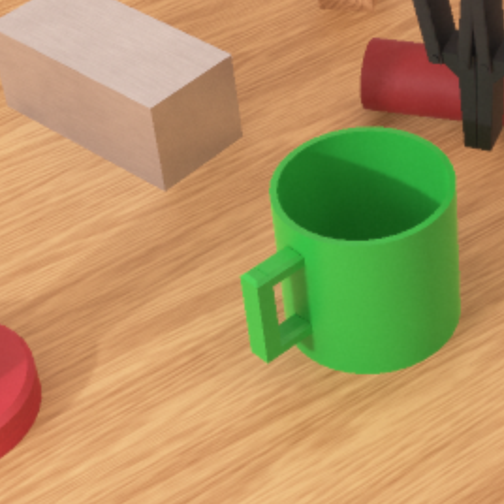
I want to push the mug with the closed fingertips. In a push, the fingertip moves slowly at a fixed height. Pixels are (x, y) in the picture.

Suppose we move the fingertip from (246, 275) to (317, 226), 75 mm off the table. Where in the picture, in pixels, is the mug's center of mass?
(360, 266)

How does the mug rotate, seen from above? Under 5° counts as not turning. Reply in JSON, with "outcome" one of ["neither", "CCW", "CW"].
{"outcome": "neither"}
